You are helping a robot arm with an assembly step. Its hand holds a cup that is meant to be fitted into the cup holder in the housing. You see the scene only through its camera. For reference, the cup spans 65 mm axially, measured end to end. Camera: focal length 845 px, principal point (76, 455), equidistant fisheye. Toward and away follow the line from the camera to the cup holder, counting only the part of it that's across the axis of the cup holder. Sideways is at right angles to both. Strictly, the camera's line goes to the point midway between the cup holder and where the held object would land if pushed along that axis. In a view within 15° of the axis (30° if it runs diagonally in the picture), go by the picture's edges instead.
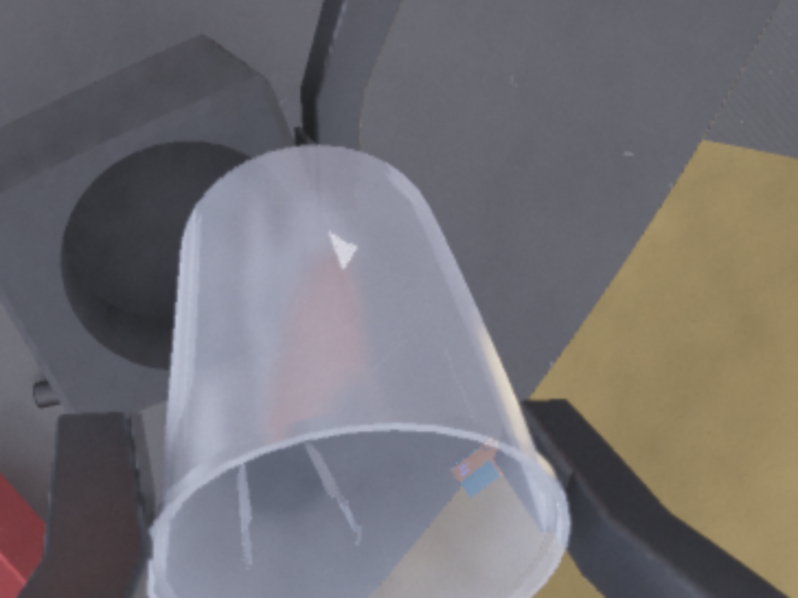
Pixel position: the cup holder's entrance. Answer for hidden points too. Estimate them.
(185, 261)

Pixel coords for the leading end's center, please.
(311, 259)

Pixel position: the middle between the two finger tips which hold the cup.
(333, 436)

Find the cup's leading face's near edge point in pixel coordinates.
(257, 157)

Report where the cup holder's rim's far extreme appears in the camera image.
(237, 356)

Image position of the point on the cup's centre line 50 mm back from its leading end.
(346, 477)

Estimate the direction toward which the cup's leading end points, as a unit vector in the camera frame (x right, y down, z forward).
[0.09, -0.76, 0.64]

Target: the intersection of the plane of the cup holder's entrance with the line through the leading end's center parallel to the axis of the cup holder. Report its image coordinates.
(282, 218)

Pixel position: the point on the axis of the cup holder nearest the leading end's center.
(201, 308)

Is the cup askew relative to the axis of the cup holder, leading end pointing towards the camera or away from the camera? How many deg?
Towards, 10°

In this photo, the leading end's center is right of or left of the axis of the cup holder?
Right

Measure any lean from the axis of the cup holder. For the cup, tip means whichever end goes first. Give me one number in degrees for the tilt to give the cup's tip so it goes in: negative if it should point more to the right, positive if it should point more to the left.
+13°

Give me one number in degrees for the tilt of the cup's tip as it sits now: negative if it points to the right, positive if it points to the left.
-13°
